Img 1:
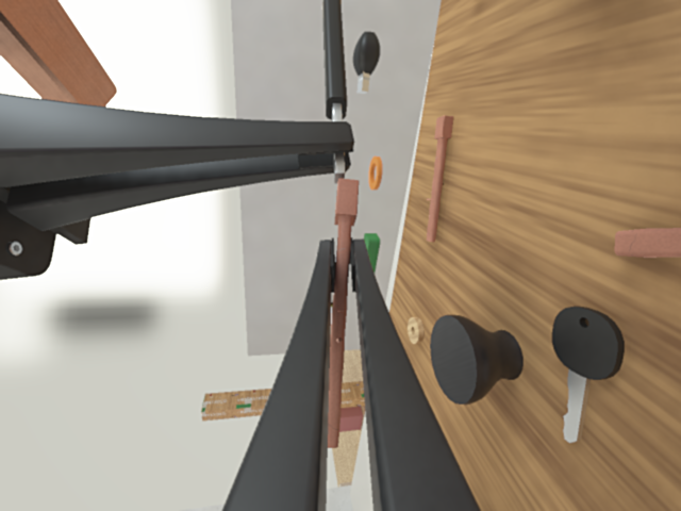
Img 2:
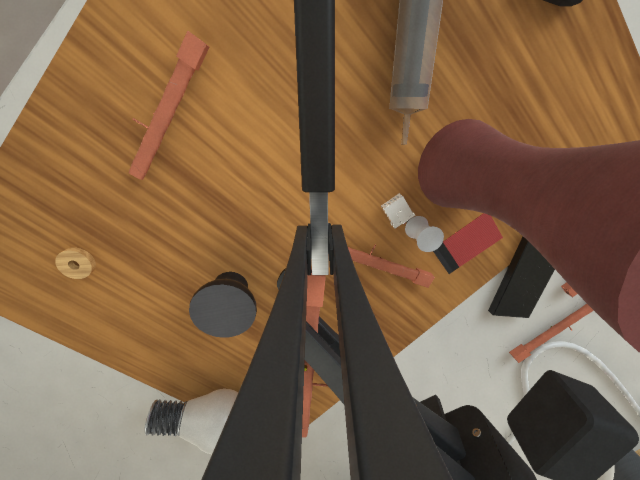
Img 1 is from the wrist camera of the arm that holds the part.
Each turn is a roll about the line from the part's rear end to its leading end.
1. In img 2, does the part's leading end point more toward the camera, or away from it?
toward

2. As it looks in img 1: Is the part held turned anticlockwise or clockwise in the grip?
clockwise

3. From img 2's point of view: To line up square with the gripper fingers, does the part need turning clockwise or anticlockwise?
clockwise

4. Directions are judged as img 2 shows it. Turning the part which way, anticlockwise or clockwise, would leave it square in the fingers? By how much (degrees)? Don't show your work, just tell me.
5 deg clockwise
